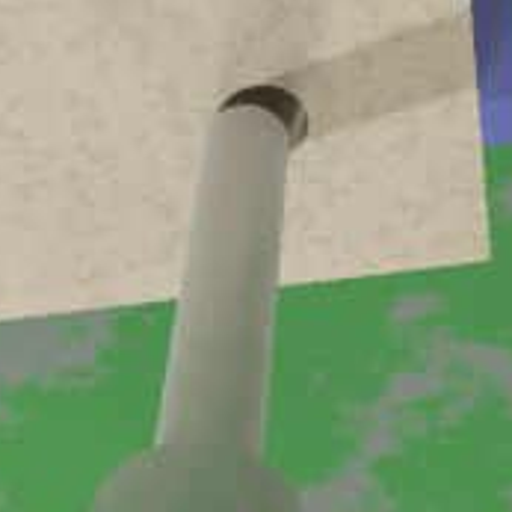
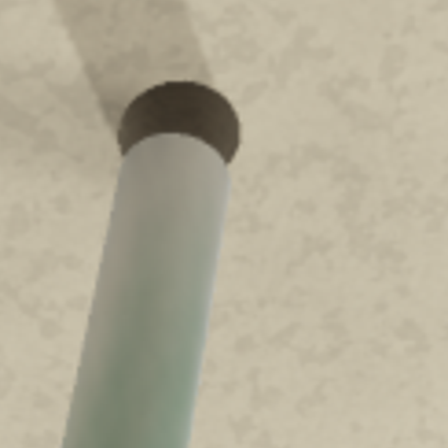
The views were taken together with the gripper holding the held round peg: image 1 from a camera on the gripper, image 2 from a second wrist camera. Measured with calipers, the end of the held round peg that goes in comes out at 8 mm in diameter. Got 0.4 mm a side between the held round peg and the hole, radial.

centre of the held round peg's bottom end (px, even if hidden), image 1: (247, 138)
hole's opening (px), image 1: (262, 123)
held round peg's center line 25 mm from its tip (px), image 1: (229, 284)
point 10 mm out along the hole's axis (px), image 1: (264, 189)
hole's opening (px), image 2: (179, 135)
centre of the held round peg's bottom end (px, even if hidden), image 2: (176, 172)
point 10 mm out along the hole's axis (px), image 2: (184, 215)
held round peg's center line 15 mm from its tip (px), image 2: (150, 309)
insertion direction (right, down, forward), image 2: [-0.01, -0.71, 0.70]
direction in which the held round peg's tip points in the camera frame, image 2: [0.14, -0.75, 0.64]
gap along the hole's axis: 3 mm
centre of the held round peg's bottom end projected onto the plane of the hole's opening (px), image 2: (175, 152)
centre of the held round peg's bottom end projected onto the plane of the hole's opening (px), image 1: (247, 121)
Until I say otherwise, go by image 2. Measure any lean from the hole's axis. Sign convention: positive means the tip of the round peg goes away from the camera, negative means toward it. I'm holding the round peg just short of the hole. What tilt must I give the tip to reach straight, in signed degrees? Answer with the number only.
3
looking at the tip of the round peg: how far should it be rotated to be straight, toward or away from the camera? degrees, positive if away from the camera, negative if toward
+3°
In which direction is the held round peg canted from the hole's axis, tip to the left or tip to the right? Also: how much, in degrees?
9° right
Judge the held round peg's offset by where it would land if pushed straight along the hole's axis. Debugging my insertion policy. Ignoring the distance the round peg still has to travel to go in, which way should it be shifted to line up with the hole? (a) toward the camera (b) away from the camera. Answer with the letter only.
a
